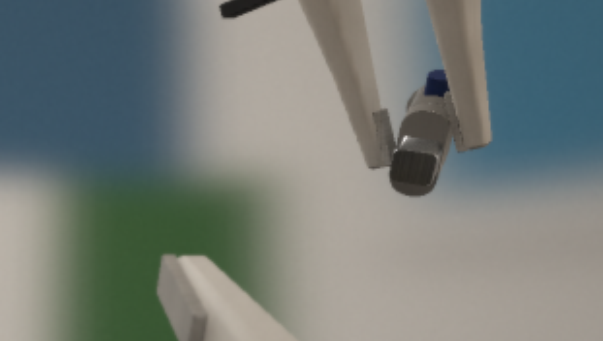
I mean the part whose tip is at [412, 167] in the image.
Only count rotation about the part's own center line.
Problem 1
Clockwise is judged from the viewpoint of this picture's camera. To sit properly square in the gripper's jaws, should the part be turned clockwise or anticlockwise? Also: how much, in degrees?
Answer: Anticlockwise, 26°

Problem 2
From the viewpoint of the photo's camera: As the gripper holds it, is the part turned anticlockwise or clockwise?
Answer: Clockwise
